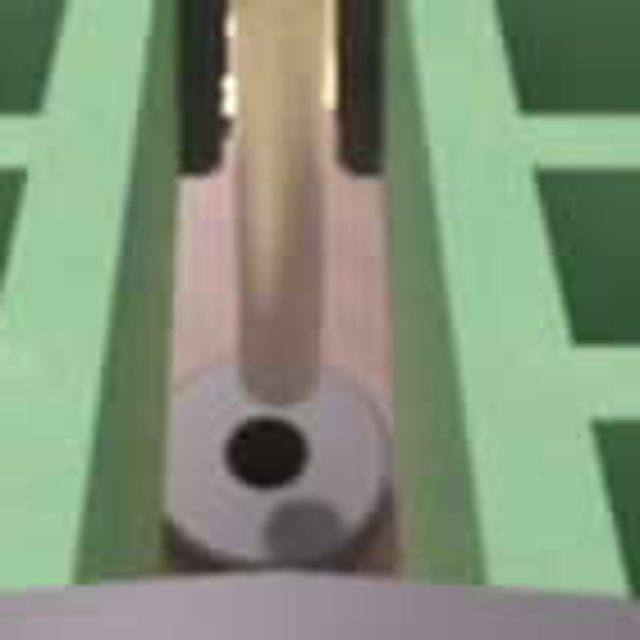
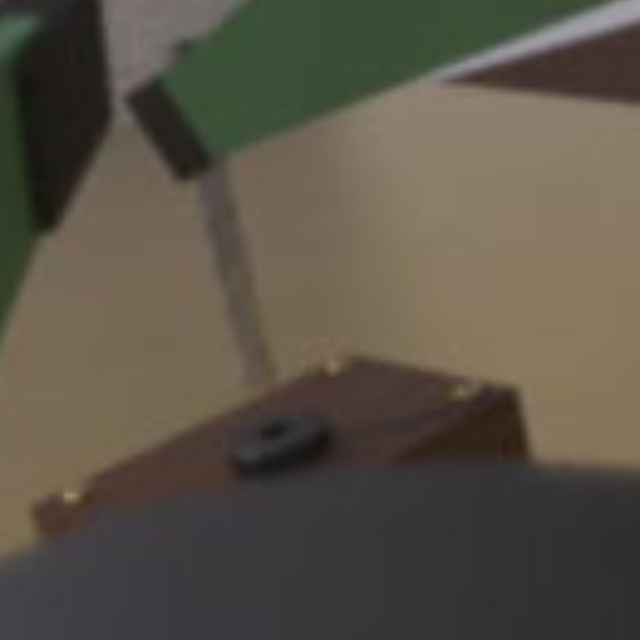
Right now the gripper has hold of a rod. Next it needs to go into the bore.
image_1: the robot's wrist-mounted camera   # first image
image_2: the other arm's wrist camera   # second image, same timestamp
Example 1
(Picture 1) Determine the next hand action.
Move the rod 0.9 mm left and 1.2 mm to the near side. Then push it straight in.
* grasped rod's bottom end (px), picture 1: [280, 372]
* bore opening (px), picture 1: [266, 452]
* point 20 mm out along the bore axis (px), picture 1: [265, 264]
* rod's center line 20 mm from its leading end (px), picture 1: [280, 171]
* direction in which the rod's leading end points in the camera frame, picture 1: [0.00, 0.72, 0.69]
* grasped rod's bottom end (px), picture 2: [260, 384]
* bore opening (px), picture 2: [276, 430]
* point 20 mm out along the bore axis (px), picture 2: [247, 305]
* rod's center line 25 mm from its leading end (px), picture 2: [222, 227]
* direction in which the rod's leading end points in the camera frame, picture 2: [0.20, 0.97, 0.12]
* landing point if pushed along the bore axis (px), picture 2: [270, 429]
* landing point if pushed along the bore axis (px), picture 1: [280, 436]
